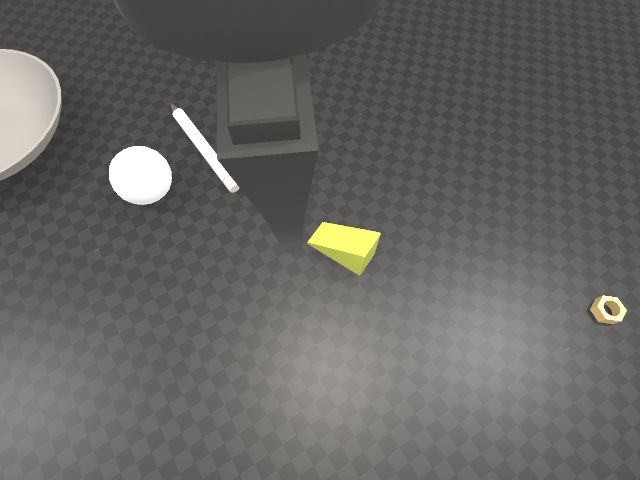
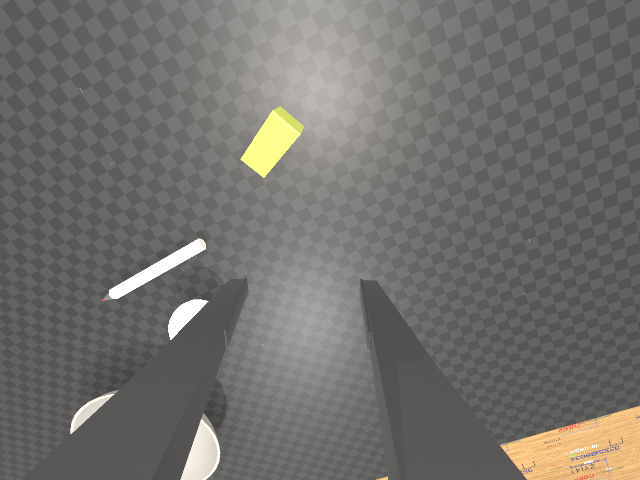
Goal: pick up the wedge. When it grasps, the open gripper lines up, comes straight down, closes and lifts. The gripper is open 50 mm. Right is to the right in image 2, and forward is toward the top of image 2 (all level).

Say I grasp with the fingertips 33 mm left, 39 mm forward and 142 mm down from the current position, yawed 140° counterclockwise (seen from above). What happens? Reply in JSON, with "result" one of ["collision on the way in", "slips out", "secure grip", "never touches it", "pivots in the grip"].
{"result": "secure grip"}
